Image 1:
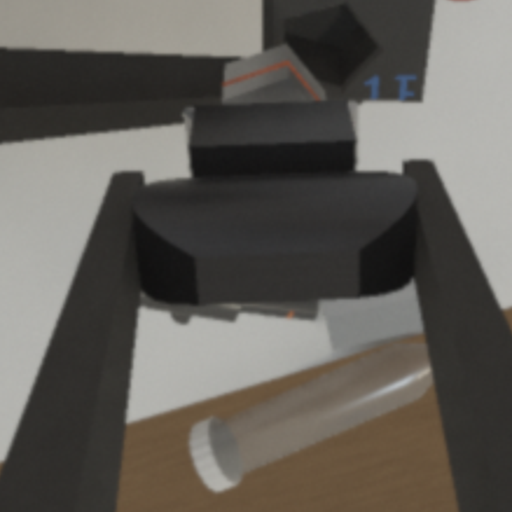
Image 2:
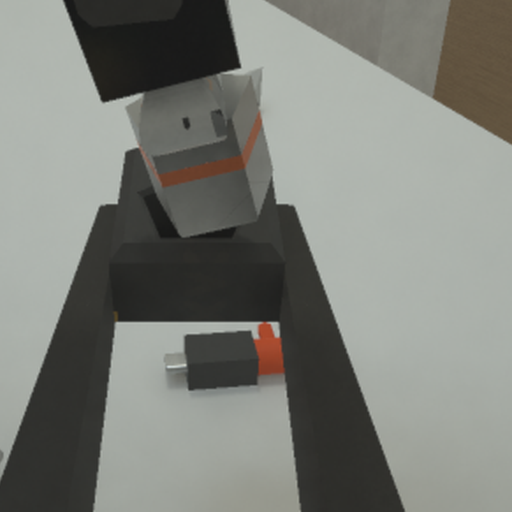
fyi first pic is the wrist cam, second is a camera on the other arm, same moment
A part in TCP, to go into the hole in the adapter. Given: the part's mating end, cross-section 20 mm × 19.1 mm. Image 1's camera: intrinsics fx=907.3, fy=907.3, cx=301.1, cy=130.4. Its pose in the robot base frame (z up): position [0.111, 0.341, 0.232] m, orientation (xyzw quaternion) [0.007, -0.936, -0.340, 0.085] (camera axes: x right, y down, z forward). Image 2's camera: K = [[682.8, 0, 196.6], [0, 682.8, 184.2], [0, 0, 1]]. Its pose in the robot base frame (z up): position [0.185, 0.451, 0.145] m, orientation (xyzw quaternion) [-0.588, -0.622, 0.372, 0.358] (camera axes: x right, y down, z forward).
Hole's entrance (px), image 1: (326, 48)
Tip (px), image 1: (270, 90)
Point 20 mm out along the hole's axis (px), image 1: (328, 109)
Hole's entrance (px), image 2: (196, 204)
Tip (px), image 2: (217, 199)
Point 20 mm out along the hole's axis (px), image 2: (196, 110)
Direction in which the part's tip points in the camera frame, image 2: [0.25, 0.80, 0.54]
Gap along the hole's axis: 9.8 mm
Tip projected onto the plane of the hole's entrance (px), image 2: (216, 244)
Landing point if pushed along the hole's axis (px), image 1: (271, 61)
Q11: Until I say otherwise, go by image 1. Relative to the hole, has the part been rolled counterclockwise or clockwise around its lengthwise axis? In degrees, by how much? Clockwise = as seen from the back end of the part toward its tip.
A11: 1.9° counterclockwise
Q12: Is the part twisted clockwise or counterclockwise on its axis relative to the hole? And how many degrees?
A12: 1.9° counterclockwise
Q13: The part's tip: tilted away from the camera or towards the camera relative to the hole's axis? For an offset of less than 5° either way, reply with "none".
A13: Away
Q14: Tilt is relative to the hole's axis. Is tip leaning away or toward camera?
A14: away
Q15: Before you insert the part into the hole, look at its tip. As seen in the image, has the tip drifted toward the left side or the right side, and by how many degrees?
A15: The left side, 2.5 degrees
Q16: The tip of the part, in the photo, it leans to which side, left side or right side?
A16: left
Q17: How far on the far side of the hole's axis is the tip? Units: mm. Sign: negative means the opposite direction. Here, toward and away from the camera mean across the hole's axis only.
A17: 3.3
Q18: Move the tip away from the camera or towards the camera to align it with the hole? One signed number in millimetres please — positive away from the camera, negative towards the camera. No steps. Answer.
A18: -3.3
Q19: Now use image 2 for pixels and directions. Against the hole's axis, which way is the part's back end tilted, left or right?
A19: Left
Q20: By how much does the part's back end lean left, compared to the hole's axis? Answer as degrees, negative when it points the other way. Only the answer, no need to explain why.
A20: 14.7
